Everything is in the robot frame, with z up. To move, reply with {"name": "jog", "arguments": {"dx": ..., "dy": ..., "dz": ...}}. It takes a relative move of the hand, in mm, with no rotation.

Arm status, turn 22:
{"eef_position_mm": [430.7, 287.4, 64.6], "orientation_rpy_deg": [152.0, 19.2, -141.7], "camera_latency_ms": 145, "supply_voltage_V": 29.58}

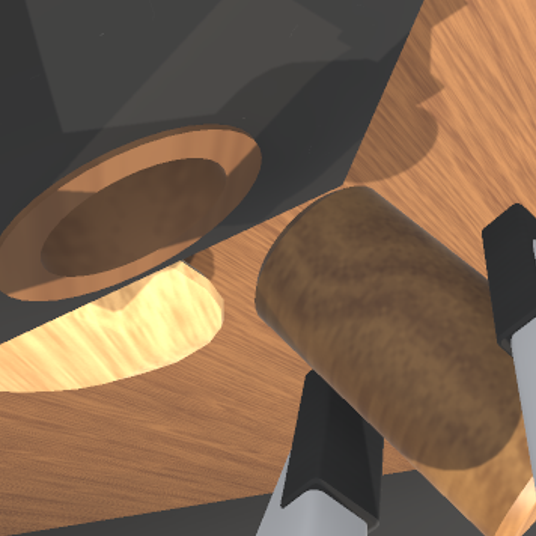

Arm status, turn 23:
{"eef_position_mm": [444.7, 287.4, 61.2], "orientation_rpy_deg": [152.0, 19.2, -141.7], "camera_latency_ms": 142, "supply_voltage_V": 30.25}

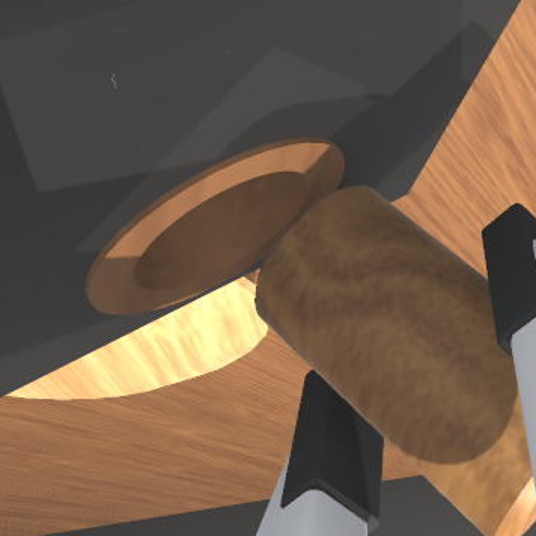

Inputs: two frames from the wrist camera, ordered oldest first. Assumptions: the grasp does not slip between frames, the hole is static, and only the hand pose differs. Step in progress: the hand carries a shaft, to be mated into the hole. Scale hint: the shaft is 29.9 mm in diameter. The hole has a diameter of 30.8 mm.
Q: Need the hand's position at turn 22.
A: [430.7, 287.4, 64.6]
